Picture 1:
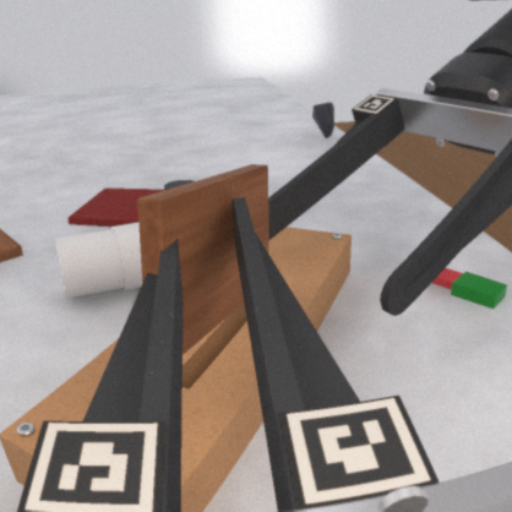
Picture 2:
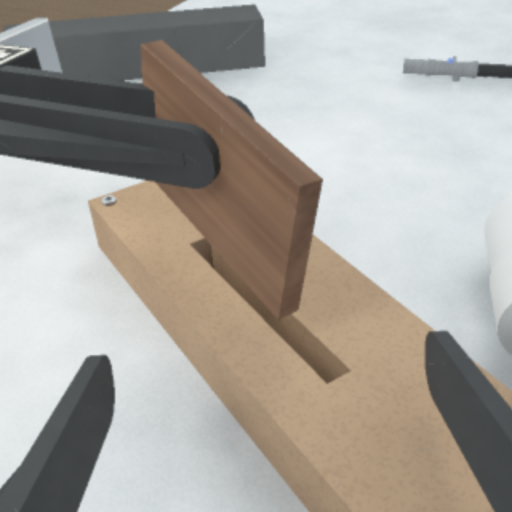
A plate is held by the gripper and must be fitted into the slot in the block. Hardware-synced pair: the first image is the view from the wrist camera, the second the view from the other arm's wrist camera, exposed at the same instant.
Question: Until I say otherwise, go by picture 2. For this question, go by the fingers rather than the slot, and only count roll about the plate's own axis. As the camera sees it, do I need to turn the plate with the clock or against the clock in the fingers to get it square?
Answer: against
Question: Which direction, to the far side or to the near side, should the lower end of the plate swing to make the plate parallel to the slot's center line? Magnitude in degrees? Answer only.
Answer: near side, 6°
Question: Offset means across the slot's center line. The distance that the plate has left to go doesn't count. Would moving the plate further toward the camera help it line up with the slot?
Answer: Yes
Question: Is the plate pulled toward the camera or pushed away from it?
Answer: pushed
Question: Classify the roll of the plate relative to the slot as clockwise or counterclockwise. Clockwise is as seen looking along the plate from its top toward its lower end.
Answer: counterclockwise
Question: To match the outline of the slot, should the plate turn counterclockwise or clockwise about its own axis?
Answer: clockwise
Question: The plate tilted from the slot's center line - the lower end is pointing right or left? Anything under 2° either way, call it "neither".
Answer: left
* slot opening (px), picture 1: (231, 325)
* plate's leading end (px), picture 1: (219, 314)
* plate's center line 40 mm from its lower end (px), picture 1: (215, 178)
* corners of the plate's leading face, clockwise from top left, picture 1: (148, 361), (252, 278), (269, 280), (170, 366)
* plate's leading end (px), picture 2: (214, 235)
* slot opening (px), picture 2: (260, 299)
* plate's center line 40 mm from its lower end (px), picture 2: (221, 104)
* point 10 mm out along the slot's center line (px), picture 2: (259, 271)
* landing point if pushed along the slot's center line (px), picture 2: (219, 276)
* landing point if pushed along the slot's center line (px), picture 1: (221, 353)
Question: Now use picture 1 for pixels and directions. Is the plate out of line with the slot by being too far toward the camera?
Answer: Yes
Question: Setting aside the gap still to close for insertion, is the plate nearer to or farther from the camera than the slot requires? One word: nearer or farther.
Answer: nearer
